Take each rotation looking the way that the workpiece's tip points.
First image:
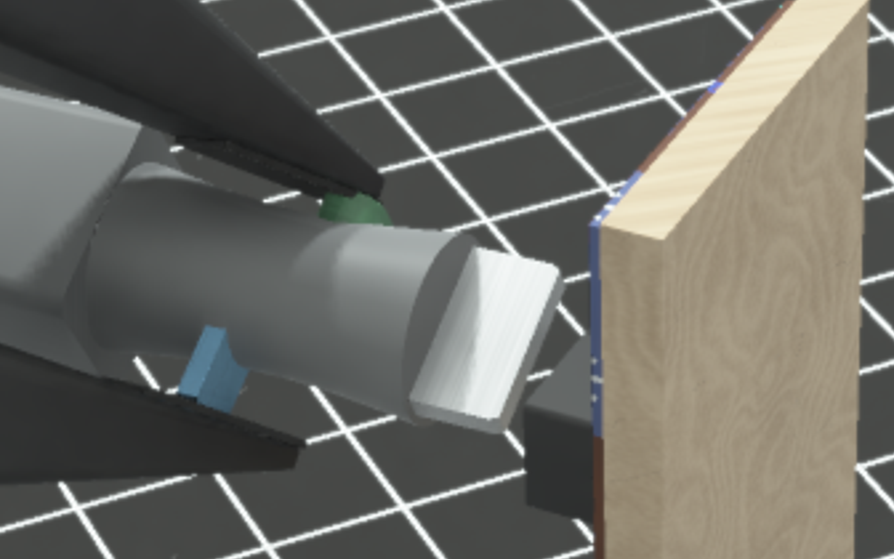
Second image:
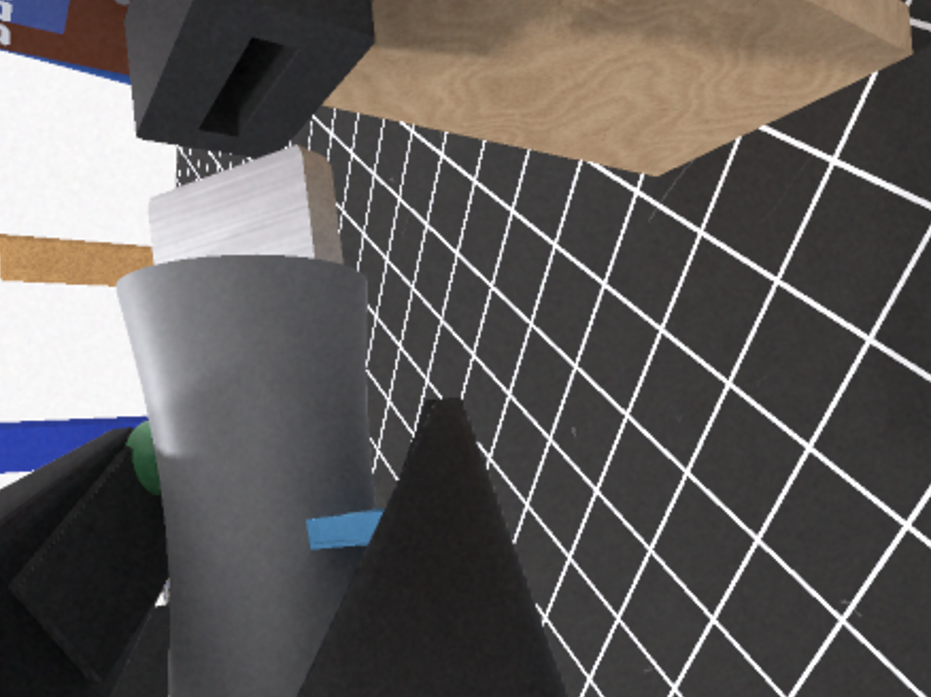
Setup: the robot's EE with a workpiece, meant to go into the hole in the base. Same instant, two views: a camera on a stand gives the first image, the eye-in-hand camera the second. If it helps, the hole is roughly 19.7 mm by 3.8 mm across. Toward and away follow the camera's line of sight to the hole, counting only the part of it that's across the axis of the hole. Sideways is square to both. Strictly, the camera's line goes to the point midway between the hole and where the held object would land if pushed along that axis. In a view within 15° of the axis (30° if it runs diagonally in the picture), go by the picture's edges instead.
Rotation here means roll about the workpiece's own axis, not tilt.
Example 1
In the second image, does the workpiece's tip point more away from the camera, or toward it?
away

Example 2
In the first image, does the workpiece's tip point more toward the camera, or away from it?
toward

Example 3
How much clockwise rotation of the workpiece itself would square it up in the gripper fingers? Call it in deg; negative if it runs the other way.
19
